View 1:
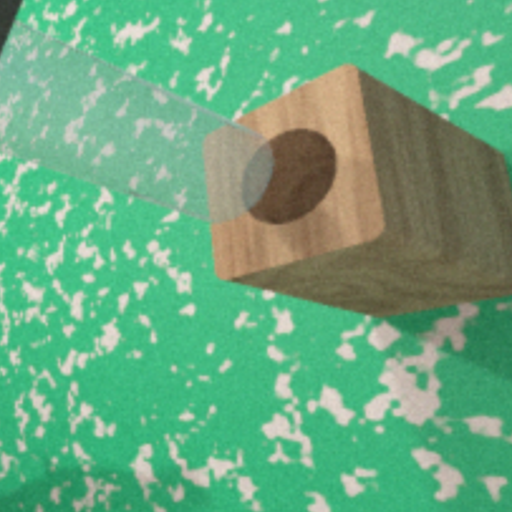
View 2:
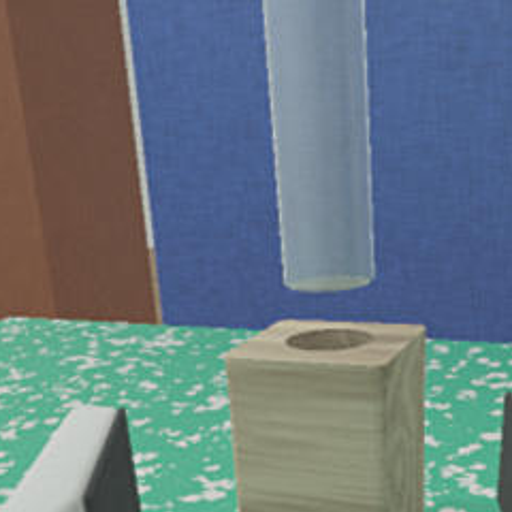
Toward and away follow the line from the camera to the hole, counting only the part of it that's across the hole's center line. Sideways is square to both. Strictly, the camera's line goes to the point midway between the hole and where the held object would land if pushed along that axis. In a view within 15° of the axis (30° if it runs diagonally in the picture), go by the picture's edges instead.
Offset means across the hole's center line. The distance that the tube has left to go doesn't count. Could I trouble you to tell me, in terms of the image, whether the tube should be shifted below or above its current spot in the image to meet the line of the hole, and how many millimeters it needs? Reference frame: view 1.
Above, 5 mm
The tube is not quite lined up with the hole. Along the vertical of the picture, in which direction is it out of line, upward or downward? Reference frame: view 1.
Downward
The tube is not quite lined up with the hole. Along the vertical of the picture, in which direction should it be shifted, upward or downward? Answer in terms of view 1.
Upward
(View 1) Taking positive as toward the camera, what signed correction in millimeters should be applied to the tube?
+2 mm
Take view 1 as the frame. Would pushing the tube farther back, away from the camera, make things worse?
Yes
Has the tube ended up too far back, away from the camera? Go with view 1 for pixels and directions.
Yes
